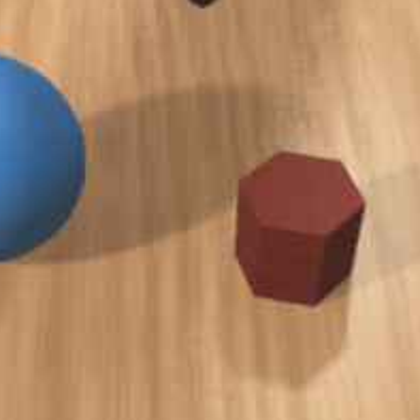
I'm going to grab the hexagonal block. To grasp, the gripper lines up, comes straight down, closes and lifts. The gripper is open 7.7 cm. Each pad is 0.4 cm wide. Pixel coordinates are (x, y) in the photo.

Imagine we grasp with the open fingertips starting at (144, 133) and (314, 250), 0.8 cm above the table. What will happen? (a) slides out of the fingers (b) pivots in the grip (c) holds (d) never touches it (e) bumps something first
e
